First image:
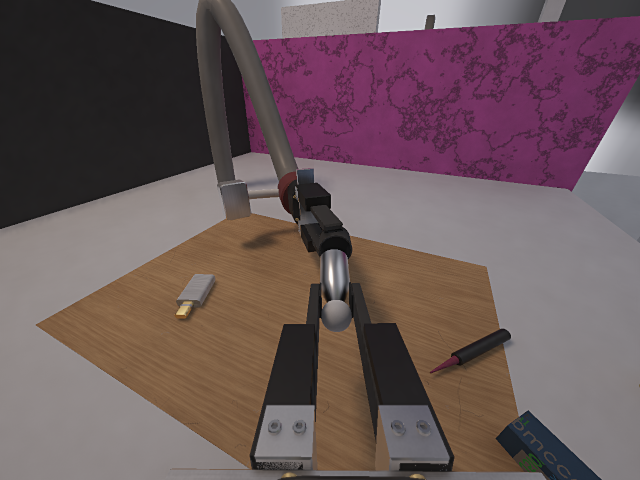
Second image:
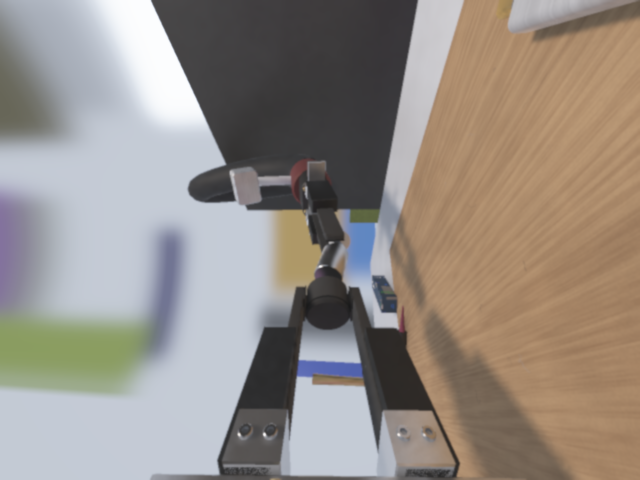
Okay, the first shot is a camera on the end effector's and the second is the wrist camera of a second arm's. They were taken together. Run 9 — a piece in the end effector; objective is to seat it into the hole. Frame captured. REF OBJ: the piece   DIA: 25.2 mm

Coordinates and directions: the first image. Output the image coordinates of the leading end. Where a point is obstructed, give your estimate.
(333, 259)
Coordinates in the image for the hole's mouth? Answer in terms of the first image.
(335, 250)
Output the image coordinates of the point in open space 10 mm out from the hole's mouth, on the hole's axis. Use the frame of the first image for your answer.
(335, 255)
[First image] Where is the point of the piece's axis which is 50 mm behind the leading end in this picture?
(335, 305)
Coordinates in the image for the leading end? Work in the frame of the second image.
(328, 277)
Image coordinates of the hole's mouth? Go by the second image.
(327, 291)
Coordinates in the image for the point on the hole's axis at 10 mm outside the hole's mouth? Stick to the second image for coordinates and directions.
(326, 282)
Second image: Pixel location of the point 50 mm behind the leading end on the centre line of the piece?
(338, 245)
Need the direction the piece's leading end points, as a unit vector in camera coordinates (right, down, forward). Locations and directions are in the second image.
[-0.23, 0.53, -0.81]
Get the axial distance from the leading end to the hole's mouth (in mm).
14.4 mm
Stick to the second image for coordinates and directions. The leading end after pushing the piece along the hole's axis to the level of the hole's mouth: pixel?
(328, 289)
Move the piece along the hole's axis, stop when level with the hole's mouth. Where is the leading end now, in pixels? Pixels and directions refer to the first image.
(333, 251)
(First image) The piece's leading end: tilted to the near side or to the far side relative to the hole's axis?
near side
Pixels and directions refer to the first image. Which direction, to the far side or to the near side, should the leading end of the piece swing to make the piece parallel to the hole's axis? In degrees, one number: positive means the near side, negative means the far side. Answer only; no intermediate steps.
-13
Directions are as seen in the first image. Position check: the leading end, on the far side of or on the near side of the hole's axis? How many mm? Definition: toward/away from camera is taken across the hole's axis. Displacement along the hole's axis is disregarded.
far side, 1.0 mm
